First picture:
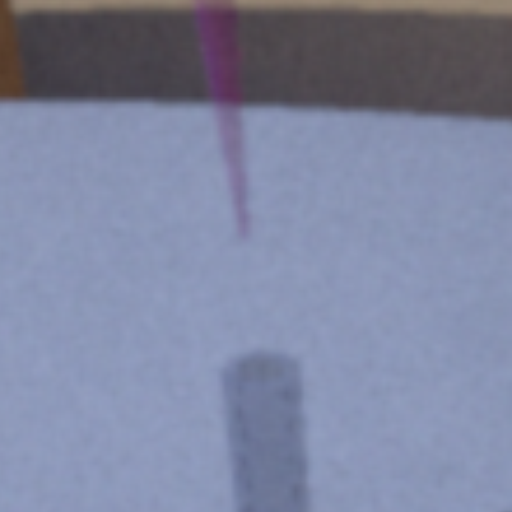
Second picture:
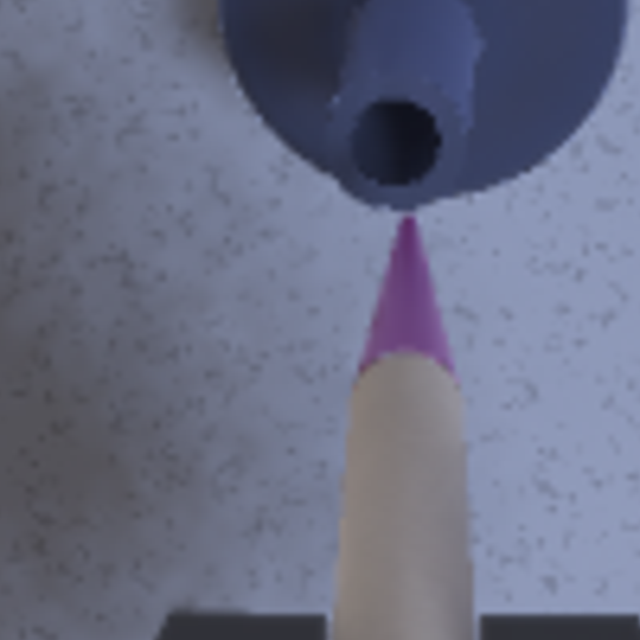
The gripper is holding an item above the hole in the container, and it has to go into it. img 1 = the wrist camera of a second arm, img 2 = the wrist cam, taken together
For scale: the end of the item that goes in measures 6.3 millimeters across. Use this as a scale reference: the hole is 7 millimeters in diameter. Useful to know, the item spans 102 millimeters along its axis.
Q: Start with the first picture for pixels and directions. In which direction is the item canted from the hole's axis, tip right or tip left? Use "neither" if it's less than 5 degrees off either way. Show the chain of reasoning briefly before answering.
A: Tip at (244, 238)
20 mm back along its center line: (226, 95)
If it were straight, that would be at (232, 94)
The difference has a component of 5.7 px left
At about 7.87 px/mm, that's 5.7 / 7.87 = 0.7 mm
Its rear end leans asin(0.7 / 20) = 2° that way, so its tip points right
Final answer: neither
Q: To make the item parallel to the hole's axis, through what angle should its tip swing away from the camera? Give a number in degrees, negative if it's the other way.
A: 1
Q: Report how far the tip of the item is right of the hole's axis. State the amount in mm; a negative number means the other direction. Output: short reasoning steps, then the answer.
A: Tip at (244, 238), hole at (261, 369)
Gap along the axis ≈ 19.1 mm
Pushed straight in, it lands at (255, 363)
Its miss has a component of 5.3 px left
Scale that way ≈ 7.12 px/mm
Offset = 5.3 / 7.12 = 0.7 mm
Final answer: -0.7
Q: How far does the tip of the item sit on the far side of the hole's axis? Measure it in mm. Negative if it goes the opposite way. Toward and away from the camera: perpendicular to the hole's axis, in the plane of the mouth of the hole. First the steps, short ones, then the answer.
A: The first picture: tip at (244, 238), hole at (261, 369)
The second picture: tip at (408, 221), hole at (395, 142)
Let g be the gap along the axis, d the offset away from the first picture's camera, and s the offset to the right in the first picture
s ≈ -0.7 mm
In the first picture it looks 17.7 mm out along the axis: 0.87 g + 0.48 d = 17.7
In the second picture it looks 2.0 mm across the axis (right is positive): 0.71 d - 0.71 s = 2.0
Solving: g = 19.2 mm, d = 2.1 mm
Final answer: 2.1
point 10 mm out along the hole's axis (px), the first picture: (255, 305)
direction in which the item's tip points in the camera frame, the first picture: [0.10, 0.85, 0.51]
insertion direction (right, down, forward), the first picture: [0.06, 0.85, 0.52]
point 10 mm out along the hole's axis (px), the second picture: (389, 173)
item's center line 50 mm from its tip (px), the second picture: (406, 446)
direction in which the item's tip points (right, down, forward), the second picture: [-0.03, -0.30, 0.95]
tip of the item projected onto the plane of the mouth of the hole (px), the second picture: (417, 159)
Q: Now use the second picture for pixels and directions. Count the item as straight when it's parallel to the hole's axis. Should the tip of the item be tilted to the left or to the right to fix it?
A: The tip should be tilted to the right.
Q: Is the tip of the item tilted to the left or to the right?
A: The tip is tilted to the left.
